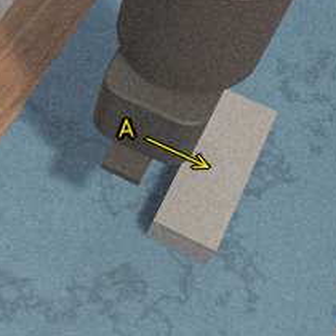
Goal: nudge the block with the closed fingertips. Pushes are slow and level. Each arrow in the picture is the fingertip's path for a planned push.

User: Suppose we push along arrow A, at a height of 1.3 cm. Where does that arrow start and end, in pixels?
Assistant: From (146, 138) to (207, 166)

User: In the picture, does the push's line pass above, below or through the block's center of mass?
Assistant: Through it

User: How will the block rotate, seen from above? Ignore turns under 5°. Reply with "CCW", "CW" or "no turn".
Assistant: no turn
